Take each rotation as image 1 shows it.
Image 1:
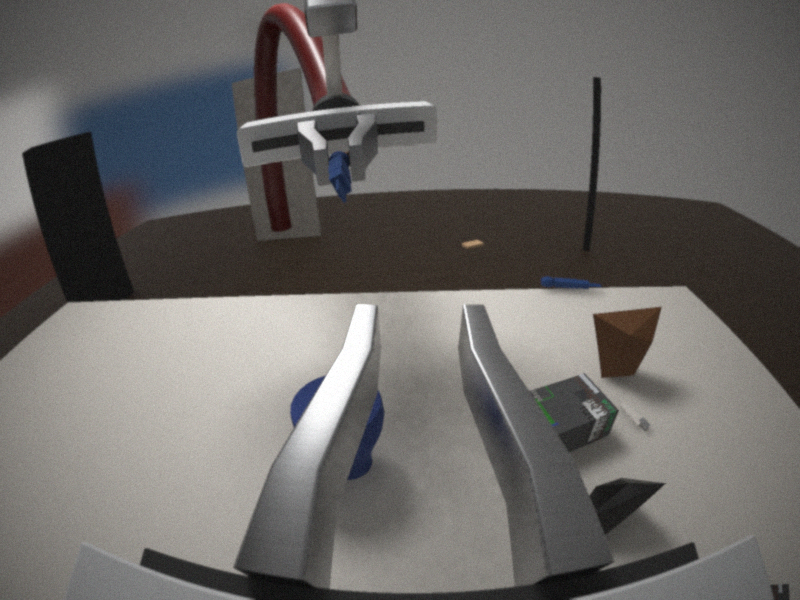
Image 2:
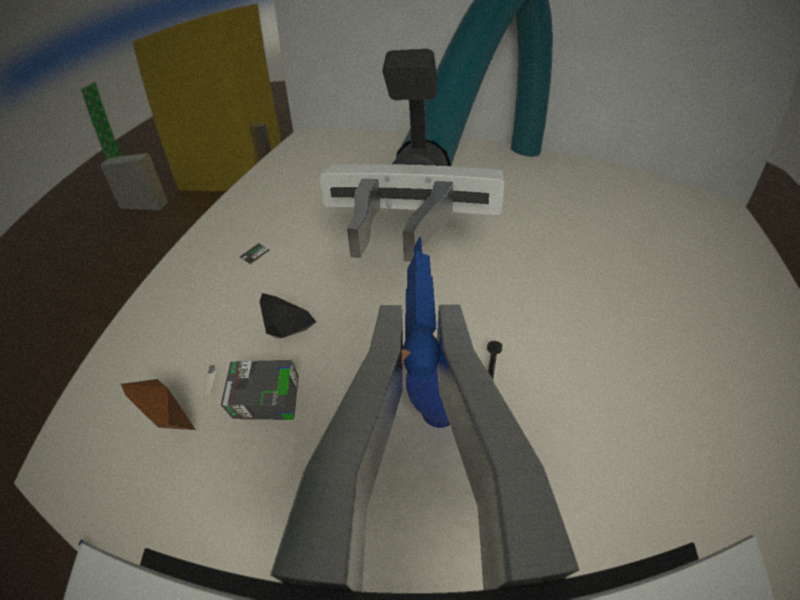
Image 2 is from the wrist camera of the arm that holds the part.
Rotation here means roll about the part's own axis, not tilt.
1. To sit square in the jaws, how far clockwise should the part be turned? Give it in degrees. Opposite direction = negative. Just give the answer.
22
